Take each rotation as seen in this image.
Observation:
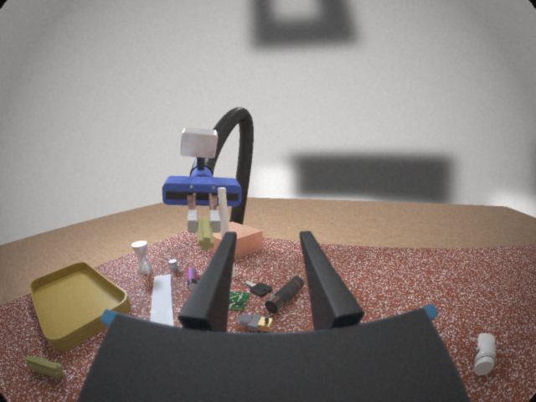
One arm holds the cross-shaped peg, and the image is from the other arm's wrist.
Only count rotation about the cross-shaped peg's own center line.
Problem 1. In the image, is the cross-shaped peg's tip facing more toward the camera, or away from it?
toward
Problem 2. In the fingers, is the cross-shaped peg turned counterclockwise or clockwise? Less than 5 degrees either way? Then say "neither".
clockwise
